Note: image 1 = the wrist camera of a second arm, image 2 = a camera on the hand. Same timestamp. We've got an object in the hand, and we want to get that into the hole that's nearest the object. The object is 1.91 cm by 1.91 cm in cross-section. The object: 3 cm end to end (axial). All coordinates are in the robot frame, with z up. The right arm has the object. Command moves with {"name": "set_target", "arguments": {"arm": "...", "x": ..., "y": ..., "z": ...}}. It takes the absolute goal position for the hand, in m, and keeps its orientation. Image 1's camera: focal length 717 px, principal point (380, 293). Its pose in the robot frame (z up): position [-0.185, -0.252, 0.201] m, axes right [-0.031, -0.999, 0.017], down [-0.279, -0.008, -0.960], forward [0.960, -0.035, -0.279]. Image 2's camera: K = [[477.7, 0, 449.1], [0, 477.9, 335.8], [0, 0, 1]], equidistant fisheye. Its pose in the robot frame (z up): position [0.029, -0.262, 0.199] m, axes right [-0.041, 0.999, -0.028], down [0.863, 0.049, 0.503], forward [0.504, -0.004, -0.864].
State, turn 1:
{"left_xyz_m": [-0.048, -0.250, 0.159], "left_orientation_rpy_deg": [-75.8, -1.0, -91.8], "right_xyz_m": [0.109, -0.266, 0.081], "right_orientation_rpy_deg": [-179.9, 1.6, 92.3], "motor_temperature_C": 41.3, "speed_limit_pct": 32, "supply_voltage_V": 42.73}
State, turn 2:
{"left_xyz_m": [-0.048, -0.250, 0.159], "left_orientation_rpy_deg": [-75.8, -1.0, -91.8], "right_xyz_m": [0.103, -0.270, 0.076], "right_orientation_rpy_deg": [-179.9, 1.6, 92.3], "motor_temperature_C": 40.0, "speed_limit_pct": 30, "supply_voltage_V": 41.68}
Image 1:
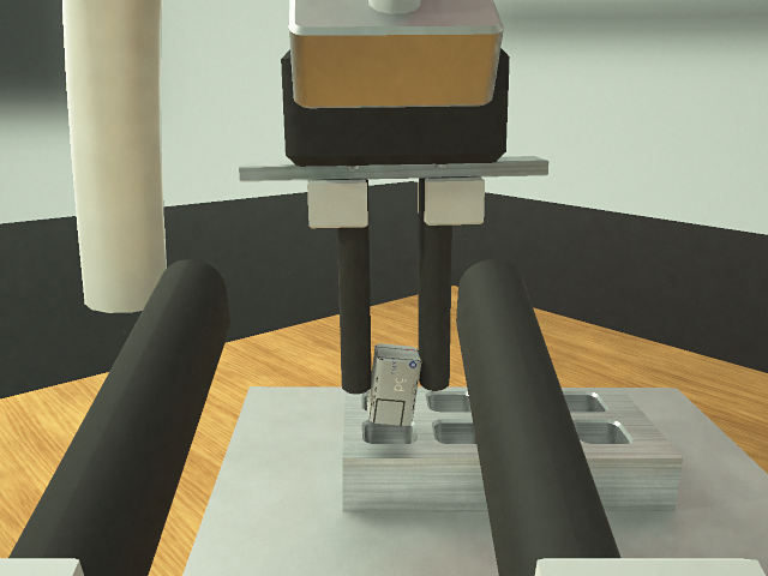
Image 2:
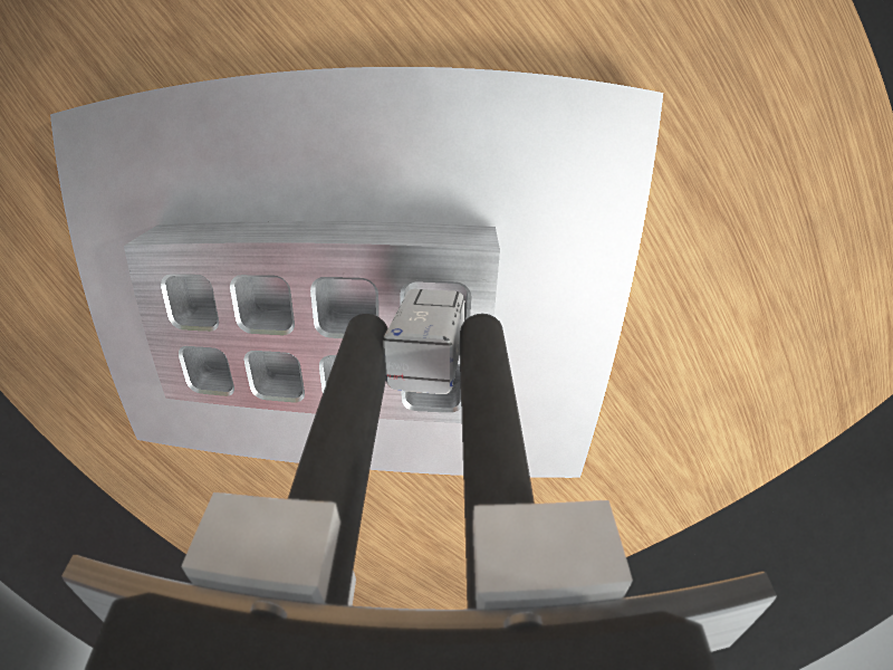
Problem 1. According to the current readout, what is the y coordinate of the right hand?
-0.270 m

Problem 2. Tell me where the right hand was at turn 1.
[0.109, -0.266, 0.081]

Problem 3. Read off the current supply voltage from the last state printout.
41.68 V
